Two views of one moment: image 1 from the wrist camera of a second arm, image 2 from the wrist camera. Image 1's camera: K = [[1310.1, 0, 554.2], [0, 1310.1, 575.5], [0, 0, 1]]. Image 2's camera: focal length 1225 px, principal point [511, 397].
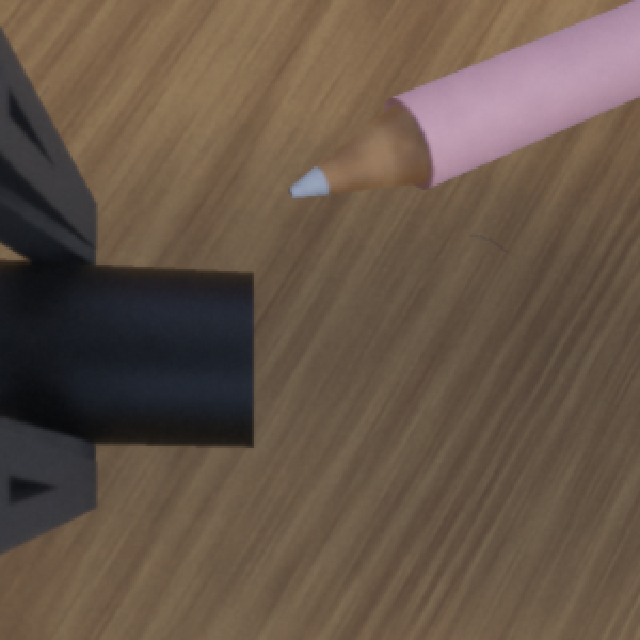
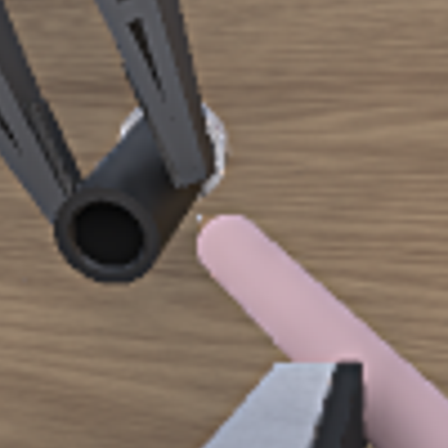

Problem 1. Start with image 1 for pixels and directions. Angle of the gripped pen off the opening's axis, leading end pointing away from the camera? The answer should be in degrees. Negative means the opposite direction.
-17.3
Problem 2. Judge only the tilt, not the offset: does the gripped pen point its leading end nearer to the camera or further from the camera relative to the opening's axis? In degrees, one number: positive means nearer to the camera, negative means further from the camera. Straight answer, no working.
+17.3
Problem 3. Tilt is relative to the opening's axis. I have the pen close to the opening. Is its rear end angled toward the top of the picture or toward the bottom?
Top
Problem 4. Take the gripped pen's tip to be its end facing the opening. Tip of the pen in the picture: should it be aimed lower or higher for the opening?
higher
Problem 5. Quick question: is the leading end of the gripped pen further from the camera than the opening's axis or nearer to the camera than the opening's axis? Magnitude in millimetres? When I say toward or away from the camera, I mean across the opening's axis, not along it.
4 mm further
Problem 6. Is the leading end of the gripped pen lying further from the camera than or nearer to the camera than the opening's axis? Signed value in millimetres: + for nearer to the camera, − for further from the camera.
-4
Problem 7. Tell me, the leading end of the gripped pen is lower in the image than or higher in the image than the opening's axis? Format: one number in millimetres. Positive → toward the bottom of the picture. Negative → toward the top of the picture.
-14
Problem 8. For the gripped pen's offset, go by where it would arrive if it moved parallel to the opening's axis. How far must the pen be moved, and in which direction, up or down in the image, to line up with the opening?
14 mm down
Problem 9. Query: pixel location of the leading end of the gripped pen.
[290, 193]
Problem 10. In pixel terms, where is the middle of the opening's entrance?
[253, 360]
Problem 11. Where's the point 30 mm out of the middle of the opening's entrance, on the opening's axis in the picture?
[595, 373]
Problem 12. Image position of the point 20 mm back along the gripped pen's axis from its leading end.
[482, 113]
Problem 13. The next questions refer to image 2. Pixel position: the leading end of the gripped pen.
[199, 216]
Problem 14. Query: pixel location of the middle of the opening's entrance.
[107, 237]
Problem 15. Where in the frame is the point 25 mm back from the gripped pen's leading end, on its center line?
[263, 279]
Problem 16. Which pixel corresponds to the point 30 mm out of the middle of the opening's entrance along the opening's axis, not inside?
[33, 331]
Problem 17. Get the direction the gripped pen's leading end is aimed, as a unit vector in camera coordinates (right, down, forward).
[-0.50, -0.41, 0.76]
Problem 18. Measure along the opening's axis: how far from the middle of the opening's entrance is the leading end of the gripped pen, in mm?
3 mm
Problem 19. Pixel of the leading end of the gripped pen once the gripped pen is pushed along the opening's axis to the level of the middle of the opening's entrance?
[204, 208]
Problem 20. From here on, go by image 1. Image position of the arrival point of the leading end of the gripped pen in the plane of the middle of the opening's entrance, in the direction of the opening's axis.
[253, 191]
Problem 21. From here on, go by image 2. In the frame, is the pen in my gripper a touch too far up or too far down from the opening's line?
up
